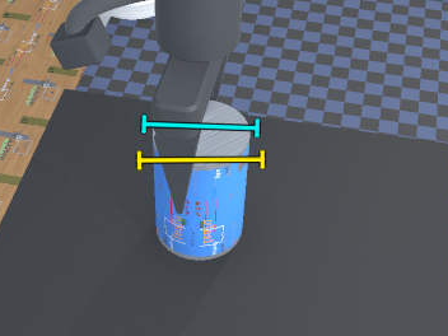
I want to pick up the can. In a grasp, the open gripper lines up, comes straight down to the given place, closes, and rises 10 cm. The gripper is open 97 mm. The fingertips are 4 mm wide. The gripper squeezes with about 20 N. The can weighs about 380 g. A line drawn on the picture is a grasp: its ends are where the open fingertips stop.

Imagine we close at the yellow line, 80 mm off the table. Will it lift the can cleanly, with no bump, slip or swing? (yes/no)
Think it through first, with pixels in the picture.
Open fingertips: (139, 160) and (262, 159)
Way in: clear.
The fingers overlap it by 30 mm from their tips.
Width at the pads: 73 mm
Once gripped, the pads press on it head-on.
Weight: about 380 g
Center of mass: (200, 182), 4 mm horizontally from the middle of where it's gripped
The pads can hold that.
Answer: yes
